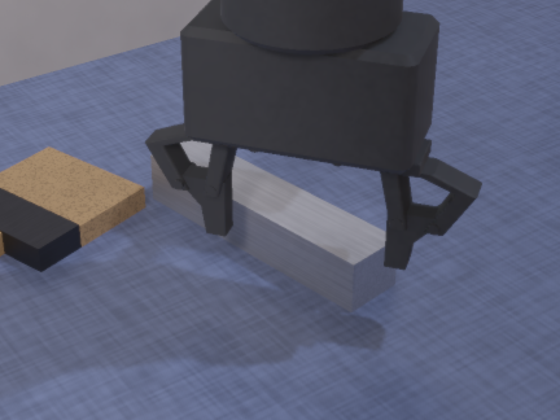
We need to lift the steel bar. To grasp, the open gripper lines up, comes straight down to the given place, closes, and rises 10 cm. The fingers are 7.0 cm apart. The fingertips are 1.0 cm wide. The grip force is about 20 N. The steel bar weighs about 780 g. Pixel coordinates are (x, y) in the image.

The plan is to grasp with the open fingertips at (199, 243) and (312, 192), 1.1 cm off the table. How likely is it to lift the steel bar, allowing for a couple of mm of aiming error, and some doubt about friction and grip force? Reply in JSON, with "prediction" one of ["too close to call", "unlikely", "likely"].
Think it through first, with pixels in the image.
Way in: clear.
The fingers overlap it by 1.4 cm from their tips.
Width at the pads: 3.0 cm
Once gripped, the pads press on it about 5° from head-on.
Weight: about 780 g
Center of mass: (267, 216), 0.4 cm horizontally from the middle of where it's gripped
The pads can hold that.
Answer: {"prediction": "likely"}
